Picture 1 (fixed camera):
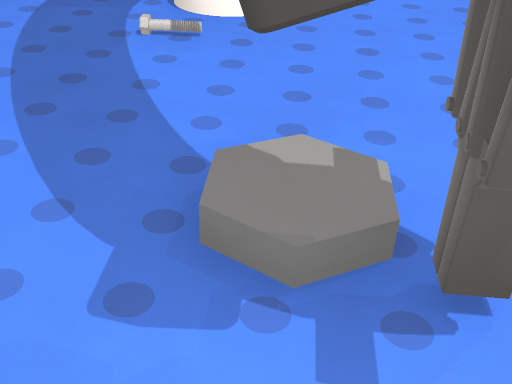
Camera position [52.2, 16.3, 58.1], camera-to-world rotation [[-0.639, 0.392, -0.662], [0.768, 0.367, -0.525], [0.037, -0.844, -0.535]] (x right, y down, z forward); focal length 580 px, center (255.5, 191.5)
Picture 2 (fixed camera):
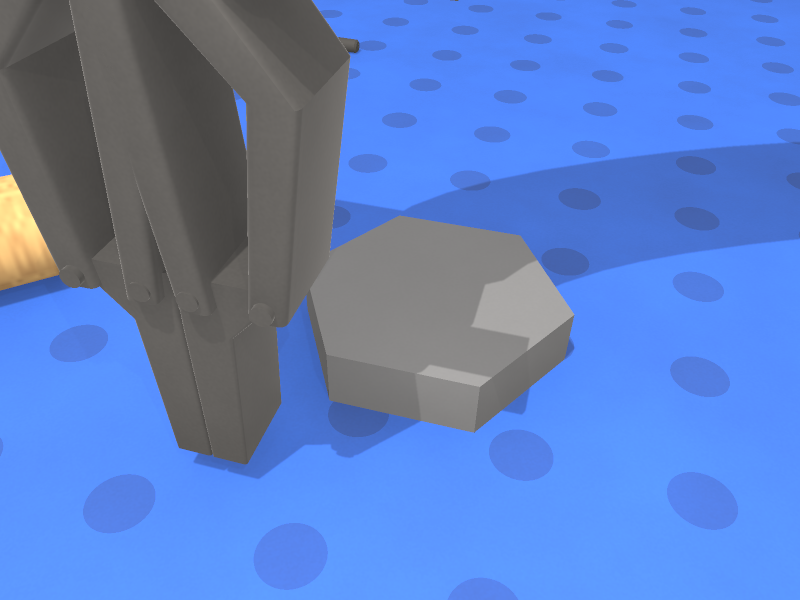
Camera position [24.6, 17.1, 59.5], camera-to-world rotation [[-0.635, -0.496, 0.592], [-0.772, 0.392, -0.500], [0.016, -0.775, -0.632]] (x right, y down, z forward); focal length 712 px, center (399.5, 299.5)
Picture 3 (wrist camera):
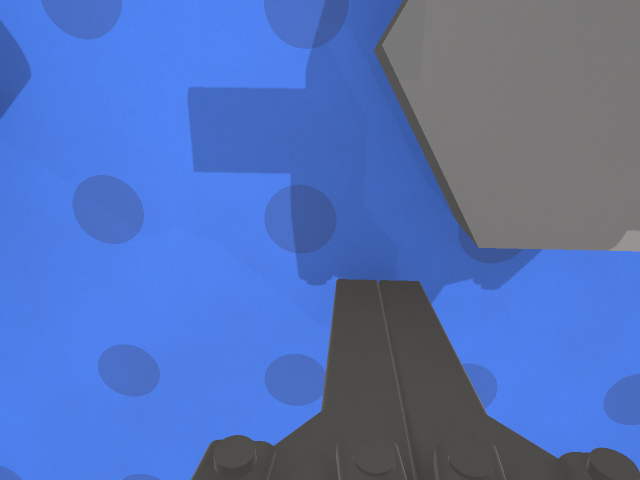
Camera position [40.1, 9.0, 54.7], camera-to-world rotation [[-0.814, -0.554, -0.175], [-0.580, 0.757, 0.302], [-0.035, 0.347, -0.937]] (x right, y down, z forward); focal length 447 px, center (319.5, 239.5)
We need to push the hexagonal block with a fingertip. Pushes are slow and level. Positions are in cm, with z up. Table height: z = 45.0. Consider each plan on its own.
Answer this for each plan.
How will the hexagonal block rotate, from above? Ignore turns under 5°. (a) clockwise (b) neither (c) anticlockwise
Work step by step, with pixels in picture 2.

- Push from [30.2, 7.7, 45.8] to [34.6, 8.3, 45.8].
Center of mass: [432, 311]
Path: [551, 478] to [408, 384]
Looking along the push, its line passes 2.7 cm left of the center of mass.
Pushing on the left turns it clockwise.
Answer: a

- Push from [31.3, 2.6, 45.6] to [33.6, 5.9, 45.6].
Center of mass: [432, 311]
Path: [641, 365] to [498, 370]
Looking along the push, its line passes 2.2 cm left of the center of mass.
Pushing on the left turns it clockwise.
Answer: a

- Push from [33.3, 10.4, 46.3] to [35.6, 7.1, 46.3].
Center of mass: [432, 311]
Path: [379, 439] to [421, 331]
The line of the push goes through the center of mass.
That leaves almost no lever to turn it.
Answer: b

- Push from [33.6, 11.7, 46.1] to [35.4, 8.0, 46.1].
Center of mass: [432, 311]
Path: [324, 464] to [400, 354]
The line of the push goes through the center of mass.
That leaves almost no lever to turn it.
Answer: b

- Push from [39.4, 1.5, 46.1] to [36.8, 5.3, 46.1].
Center of mass: [432, 311]
Path: [469, 214] to [439, 291]
The line of the push goes through the center of mass.
That leaves almost no lever to turn it.
Answer: b
